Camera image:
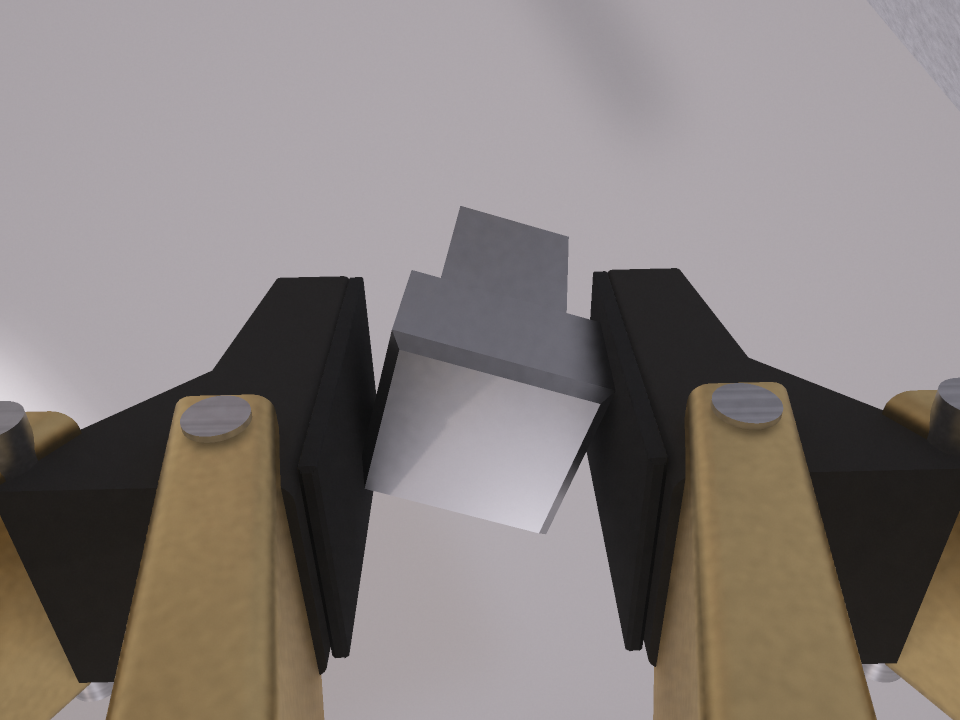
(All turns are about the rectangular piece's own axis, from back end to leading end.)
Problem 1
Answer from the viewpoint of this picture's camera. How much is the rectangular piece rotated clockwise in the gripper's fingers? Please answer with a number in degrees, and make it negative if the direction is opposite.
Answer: 15.8
